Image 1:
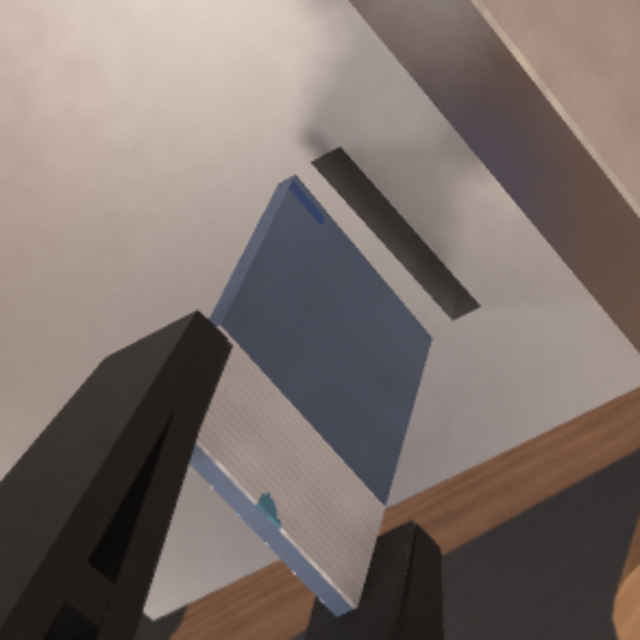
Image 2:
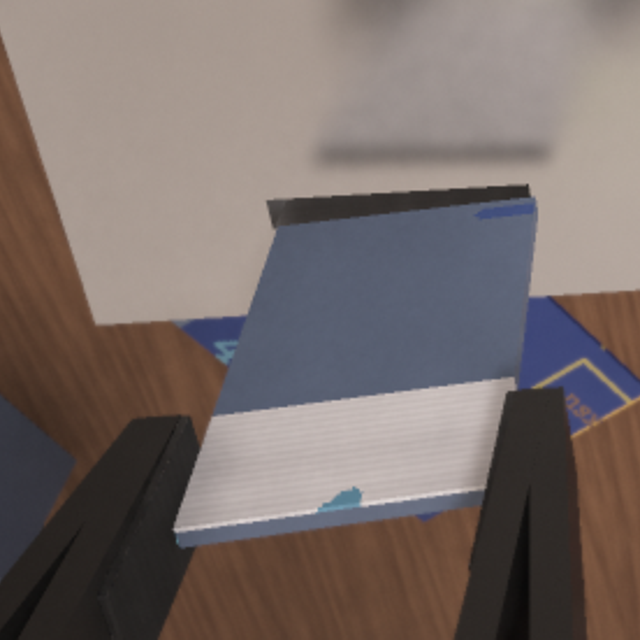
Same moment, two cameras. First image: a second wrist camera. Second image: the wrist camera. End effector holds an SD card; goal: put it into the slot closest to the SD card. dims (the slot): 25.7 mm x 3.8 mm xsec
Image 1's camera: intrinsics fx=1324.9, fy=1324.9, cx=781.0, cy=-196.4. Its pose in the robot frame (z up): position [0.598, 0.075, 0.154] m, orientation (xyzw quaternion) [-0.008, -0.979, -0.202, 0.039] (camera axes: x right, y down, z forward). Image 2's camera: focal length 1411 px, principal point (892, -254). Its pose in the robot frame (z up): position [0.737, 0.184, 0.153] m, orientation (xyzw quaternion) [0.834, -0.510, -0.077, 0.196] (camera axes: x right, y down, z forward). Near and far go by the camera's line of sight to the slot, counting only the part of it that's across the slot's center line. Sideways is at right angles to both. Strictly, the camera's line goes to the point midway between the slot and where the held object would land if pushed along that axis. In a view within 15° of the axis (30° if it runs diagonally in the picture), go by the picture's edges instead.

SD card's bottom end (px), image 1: (358, 261)
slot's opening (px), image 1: (398, 236)
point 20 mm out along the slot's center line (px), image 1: (358, 385)
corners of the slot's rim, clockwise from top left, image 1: (310, 162), (340, 146), (481, 306), (452, 321)
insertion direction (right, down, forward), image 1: [-0.08, -0.39, 0.92]
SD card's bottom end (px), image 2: (410, 218)
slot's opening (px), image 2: (401, 206)
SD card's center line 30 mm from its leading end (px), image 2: (346, 494)
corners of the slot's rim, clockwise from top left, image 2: (265, 200), (528, 184), (533, 213), (273, 229)
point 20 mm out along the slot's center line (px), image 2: (344, 369)
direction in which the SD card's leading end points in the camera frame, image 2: [-0.14, -0.41, 0.90]
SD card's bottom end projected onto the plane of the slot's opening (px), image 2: (420, 186)
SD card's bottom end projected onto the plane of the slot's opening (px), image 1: (366, 232)

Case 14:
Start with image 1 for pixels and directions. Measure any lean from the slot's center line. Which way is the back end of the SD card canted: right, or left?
It's canted left.

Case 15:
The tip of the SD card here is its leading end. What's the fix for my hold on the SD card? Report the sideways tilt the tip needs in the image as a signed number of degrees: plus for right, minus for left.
-3°
